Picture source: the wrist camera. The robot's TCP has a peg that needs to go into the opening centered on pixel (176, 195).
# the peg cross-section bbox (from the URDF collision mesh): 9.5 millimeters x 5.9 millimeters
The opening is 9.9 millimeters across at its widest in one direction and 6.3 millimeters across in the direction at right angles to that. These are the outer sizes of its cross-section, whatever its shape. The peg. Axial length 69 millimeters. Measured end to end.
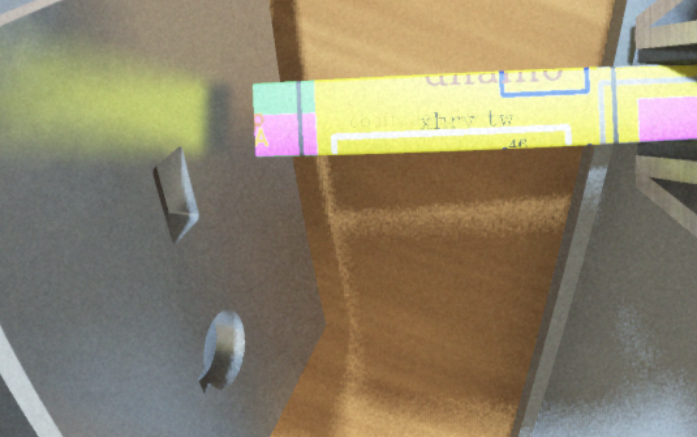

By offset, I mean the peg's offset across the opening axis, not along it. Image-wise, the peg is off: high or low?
High
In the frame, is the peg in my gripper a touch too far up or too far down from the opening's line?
up
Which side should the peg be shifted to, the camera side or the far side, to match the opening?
The camera side, 14 mm.
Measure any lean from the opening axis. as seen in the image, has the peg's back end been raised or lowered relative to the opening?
it's been raised.
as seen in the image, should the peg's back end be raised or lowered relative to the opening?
it should be lowered.
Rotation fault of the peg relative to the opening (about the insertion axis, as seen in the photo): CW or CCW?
CW
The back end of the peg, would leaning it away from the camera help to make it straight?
No
